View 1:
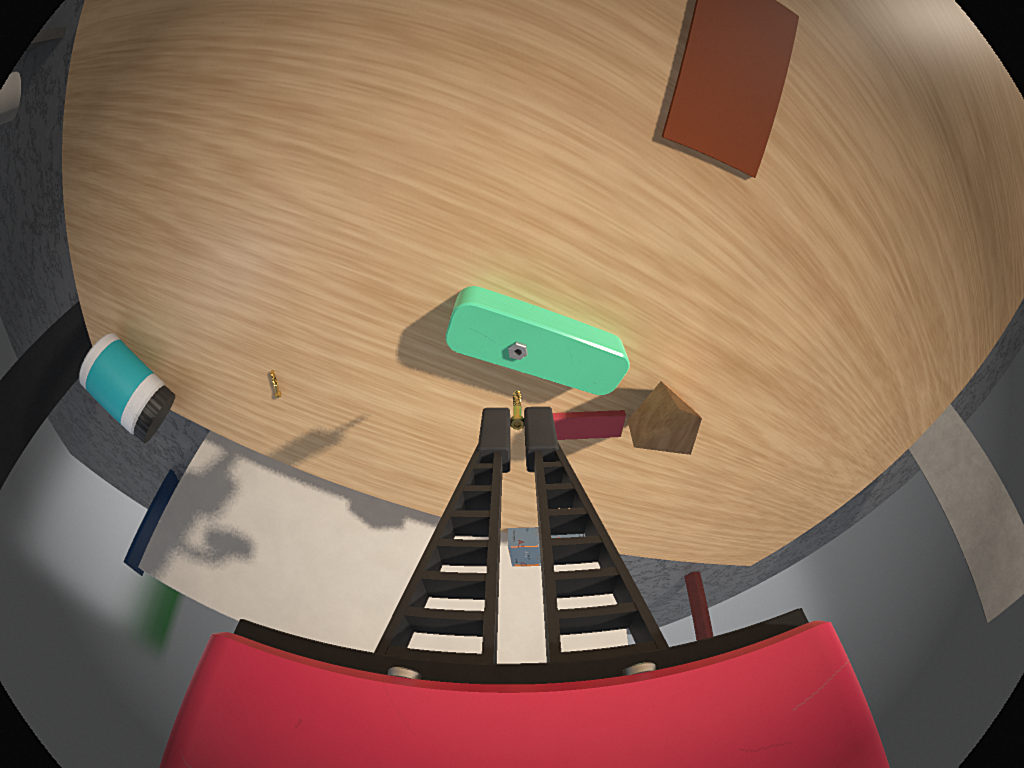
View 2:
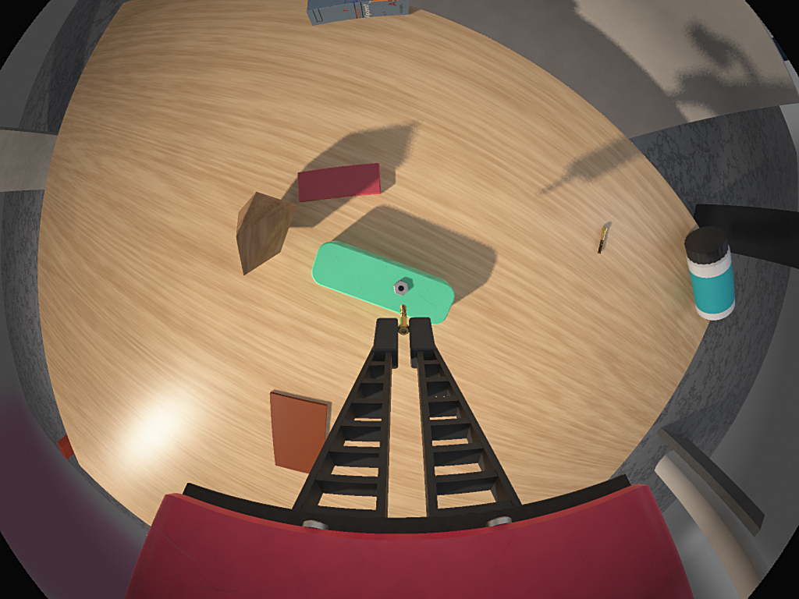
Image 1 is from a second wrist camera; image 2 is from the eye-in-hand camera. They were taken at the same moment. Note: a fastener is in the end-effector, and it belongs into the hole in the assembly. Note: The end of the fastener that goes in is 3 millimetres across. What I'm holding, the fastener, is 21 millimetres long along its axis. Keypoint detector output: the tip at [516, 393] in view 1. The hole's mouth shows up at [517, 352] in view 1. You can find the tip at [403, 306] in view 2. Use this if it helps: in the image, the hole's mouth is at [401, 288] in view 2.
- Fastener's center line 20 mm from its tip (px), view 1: [517, 423]
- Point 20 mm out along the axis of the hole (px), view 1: [517, 381]
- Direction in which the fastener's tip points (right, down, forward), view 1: [0.01, -0.46, 0.89]
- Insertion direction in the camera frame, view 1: [0.02, -0.65, 0.76]
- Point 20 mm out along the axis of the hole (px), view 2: [401, 296]
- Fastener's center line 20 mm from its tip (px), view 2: [403, 330]
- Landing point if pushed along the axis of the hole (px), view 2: [401, 292]
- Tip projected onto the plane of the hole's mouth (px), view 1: [517, 347]
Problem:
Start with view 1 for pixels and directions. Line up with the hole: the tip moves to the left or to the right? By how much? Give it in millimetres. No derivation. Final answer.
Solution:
Right, 0.3 mm
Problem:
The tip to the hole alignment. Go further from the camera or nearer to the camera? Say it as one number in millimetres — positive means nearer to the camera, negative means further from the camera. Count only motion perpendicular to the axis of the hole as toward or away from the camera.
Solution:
-2.7
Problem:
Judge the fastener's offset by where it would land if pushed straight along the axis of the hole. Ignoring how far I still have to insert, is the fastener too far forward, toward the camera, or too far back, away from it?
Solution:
It's too far forward.
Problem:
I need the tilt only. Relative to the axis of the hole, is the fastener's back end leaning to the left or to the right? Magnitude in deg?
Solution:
Right, 1 degree
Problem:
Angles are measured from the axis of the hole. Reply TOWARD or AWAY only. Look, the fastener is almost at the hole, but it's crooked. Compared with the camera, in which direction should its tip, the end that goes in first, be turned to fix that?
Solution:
TOWARD
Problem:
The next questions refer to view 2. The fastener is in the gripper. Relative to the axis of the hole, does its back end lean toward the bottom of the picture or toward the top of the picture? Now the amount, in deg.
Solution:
Down, 13 degrees
